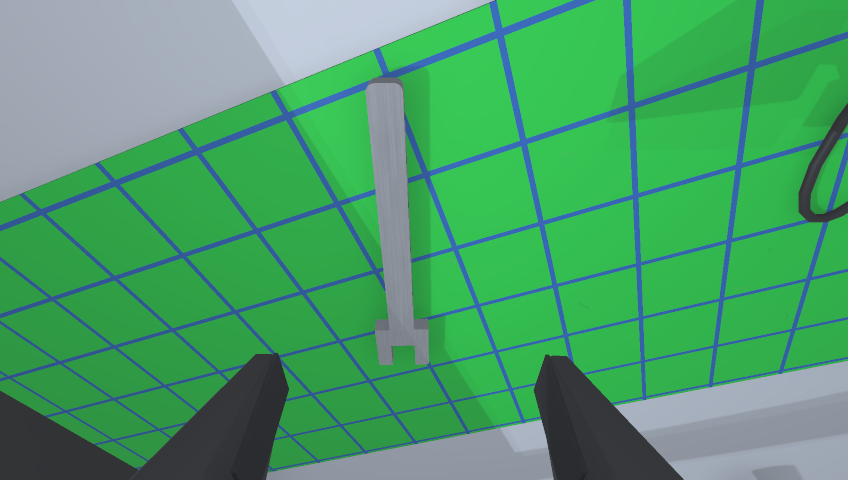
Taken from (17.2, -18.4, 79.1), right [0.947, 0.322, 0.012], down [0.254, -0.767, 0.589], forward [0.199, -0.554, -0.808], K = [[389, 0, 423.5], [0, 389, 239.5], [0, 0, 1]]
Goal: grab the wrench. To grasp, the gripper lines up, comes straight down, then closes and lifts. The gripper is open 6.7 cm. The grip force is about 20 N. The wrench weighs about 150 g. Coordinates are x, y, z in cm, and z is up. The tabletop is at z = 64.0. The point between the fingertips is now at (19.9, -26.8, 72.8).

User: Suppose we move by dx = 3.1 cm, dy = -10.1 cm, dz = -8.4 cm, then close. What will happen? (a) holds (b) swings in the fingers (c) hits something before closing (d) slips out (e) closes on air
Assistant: a
